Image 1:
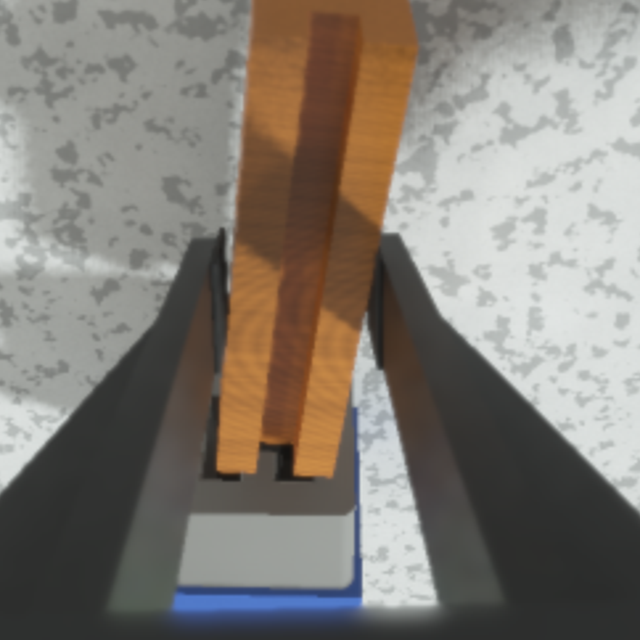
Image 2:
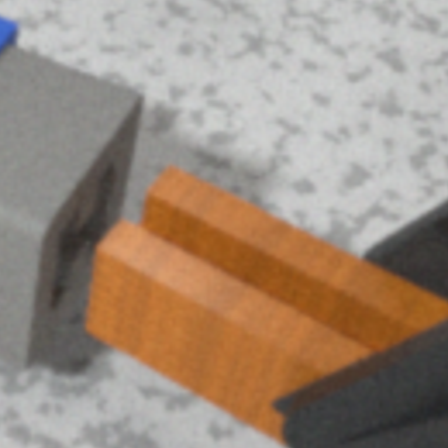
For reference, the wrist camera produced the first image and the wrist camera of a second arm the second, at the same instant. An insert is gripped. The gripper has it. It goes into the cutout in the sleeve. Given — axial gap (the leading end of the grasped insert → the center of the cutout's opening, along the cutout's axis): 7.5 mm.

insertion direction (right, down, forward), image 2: [-0.85, -0.38, 0.36]
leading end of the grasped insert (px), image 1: (274, 427)
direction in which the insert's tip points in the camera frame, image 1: [-0.09, 0.76, 0.64]
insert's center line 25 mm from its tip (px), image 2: (290, 336)
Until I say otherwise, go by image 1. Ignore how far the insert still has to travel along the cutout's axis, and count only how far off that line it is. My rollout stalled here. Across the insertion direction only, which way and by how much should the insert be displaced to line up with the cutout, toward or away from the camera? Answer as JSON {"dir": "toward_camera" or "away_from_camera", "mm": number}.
{"dir": "away_from_camera", "mm": 4.7}
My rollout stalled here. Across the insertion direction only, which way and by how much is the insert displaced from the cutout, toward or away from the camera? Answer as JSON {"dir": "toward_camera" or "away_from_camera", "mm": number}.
{"dir": "toward_camera", "mm": 4.7}
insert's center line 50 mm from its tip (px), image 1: (305, 196)
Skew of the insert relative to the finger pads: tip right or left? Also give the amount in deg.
left, 6.8 degrees
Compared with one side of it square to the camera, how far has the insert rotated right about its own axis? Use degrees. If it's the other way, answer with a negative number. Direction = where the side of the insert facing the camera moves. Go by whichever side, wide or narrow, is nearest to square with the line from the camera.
6.2
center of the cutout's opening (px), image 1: (260, 435)
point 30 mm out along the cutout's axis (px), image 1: (252, 313)
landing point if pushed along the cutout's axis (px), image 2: (78, 227)
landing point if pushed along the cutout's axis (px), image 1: (275, 456)
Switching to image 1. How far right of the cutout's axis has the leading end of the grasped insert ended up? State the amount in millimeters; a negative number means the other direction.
2.5
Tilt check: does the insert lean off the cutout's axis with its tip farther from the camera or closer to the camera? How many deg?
farther, 1.1 degrees
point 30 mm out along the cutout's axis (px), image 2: (280, 320)
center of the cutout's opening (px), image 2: (84, 235)
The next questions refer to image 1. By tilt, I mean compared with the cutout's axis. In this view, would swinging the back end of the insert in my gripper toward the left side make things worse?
No
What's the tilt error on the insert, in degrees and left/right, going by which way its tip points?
6.7° left
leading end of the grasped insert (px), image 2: (127, 248)
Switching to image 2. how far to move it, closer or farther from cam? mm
farther, 5.3 mm
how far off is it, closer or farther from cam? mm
closer, 5.3 mm
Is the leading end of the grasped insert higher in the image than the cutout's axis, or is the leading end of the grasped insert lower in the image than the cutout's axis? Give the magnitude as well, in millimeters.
higher, 0.7 mm
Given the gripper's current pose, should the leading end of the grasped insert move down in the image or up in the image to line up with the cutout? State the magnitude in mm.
down, 0.7 mm
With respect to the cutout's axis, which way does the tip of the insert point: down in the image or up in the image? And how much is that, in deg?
up, 4.9 degrees
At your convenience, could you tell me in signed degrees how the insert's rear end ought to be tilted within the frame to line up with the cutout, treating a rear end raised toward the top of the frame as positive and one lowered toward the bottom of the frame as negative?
+4.9°
